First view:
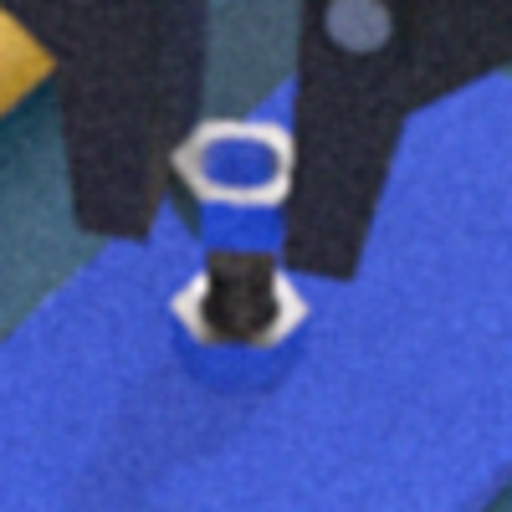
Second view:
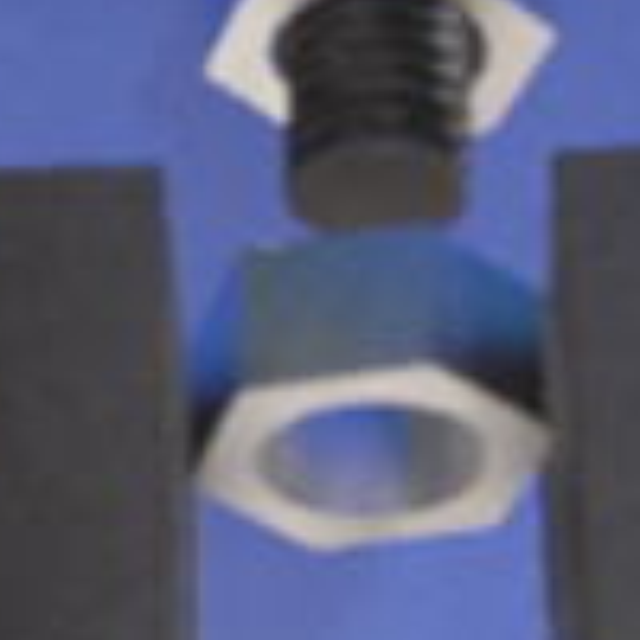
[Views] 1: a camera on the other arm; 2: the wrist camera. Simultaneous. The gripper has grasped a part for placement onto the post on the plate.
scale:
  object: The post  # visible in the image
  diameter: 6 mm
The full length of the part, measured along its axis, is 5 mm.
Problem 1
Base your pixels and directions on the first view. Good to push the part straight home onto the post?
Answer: Yes. It's lined up and straight, so guide it straight on.
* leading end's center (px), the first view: [237, 213]
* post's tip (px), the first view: [240, 254]
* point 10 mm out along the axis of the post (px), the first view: [242, 154]
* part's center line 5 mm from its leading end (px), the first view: [240, 163]
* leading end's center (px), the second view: [367, 313]
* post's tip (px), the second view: [377, 199]
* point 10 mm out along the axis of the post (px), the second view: [376, 486]
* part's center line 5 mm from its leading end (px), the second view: [372, 458]
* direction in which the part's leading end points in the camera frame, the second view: [-0.01, -0.85, 0.53]
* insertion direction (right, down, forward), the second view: [0.02, -0.85, 0.52]
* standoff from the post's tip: 4.1 mm
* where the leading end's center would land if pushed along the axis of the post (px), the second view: [368, 199]
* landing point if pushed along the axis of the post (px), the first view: [237, 254]
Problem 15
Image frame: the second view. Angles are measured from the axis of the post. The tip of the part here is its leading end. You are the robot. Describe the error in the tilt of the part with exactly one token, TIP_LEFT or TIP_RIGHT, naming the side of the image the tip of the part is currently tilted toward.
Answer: TIP_LEFT
